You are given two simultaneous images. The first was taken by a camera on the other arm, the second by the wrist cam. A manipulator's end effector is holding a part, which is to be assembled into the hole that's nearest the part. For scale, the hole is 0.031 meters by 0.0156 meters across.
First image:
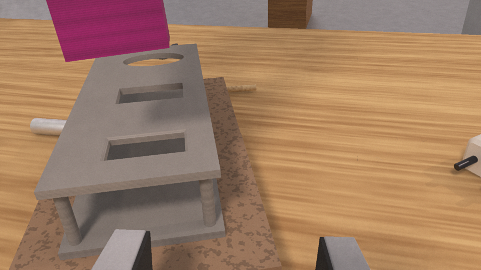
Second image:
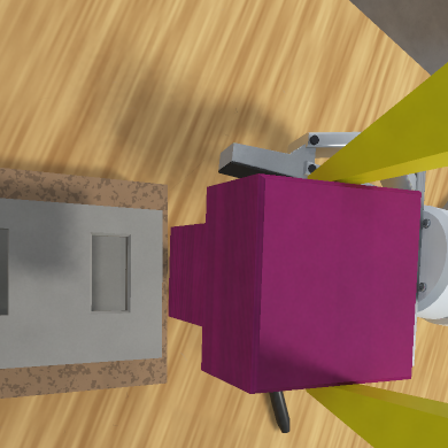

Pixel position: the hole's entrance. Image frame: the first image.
(145, 144)

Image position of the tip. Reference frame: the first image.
(121, 48)

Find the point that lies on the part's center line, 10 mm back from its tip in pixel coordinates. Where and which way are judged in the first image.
(113, 16)

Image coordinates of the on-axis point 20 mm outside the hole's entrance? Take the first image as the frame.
(137, 99)

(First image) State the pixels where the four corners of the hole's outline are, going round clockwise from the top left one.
(108, 138), (184, 130), (185, 150), (102, 159)

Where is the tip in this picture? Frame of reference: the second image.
(189, 272)

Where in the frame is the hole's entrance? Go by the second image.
(110, 273)

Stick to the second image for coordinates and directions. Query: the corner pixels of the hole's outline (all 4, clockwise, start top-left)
(92, 234), (128, 236), (128, 310), (92, 311)

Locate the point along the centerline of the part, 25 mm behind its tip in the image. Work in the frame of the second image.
(223, 275)

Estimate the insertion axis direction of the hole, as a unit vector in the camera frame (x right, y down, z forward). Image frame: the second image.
[-0.46, -0.01, 0.89]

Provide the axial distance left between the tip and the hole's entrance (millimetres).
43.9

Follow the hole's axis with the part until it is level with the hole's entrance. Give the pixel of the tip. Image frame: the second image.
(140, 273)

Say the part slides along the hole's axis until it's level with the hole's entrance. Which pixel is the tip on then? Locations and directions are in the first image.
(143, 163)

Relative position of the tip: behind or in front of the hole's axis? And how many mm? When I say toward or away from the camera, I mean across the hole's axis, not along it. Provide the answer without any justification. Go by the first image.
13.2 mm in front

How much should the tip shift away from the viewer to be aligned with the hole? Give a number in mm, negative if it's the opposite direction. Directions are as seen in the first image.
13.2

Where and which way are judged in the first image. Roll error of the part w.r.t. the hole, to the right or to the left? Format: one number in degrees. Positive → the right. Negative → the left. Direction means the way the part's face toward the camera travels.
0

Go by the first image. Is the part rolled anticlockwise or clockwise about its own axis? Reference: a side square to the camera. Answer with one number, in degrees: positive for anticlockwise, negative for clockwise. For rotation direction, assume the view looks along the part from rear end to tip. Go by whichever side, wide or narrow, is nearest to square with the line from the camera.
-10

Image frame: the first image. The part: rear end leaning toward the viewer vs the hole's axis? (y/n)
No

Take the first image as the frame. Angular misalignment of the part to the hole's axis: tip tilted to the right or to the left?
Right

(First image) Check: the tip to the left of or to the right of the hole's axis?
Left
